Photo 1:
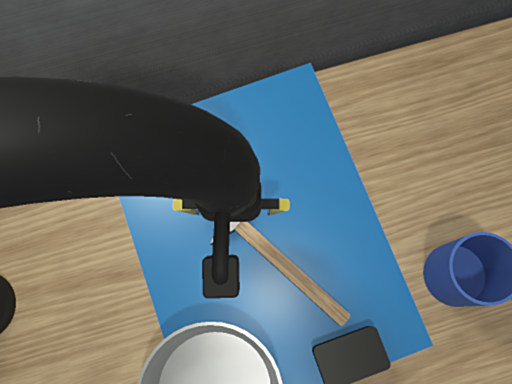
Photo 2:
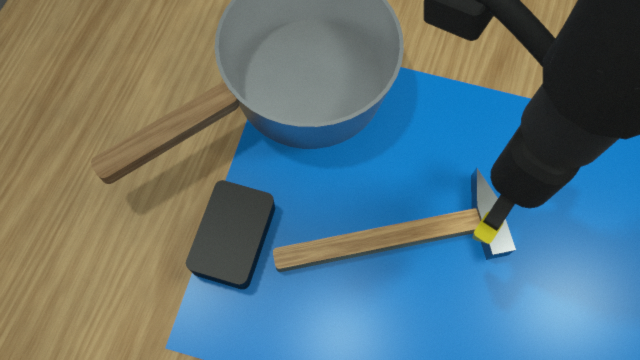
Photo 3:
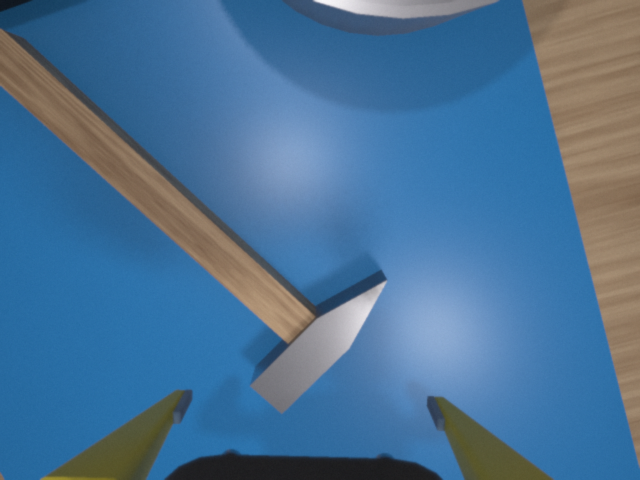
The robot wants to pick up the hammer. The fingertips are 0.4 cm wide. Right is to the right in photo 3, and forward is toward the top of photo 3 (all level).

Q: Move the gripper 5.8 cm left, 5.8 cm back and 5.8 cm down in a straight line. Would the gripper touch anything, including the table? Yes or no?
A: No
